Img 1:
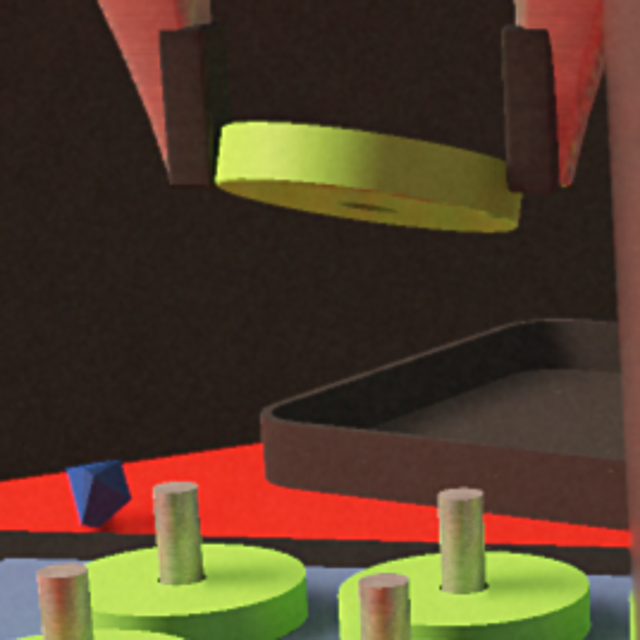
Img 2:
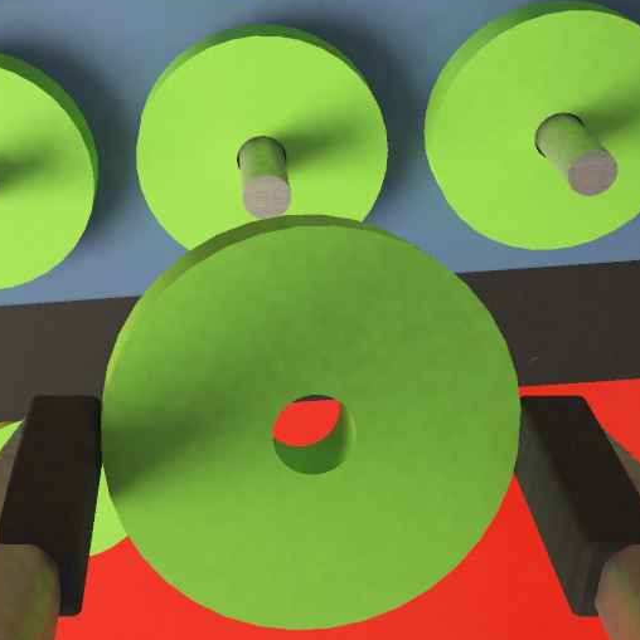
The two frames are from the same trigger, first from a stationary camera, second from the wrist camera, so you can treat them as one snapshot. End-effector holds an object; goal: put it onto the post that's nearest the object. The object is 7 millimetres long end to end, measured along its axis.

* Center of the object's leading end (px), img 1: (367, 207)
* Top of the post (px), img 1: (383, 580)
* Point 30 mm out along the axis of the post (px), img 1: (372, 361)
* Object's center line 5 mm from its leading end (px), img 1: (372, 168)
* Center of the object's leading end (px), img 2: (300, 408)
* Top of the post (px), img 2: (267, 197)
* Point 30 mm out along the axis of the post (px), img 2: (281, 301)
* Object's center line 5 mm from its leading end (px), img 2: (310, 427)
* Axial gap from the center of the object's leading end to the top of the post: 0.0502 m
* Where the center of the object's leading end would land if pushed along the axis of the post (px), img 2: (271, 202)
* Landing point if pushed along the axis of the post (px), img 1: (386, 582)

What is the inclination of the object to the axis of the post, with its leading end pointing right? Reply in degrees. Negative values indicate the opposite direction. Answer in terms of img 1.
-10.0

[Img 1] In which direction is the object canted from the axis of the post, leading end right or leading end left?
Left

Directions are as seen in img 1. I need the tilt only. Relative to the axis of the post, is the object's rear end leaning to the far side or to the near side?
Far side

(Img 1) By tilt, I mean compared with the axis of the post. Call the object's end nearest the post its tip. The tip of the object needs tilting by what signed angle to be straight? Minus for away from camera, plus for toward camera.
-13.3°

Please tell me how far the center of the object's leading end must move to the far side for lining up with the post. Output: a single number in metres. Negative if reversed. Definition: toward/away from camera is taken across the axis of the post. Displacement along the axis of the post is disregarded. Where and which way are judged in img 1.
0.0008
